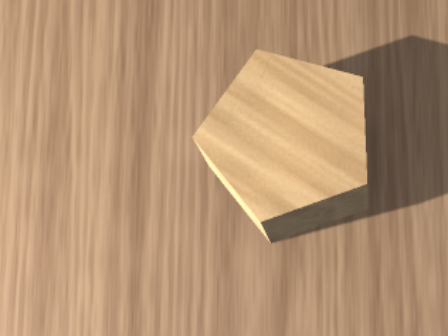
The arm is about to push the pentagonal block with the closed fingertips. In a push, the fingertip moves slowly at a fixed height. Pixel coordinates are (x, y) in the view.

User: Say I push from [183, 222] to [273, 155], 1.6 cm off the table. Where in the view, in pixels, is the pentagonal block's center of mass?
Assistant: [292, 148]

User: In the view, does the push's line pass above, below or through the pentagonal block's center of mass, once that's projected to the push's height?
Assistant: Through it

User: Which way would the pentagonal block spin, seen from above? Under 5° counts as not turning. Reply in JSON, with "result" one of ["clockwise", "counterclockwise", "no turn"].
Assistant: {"result": "no turn"}
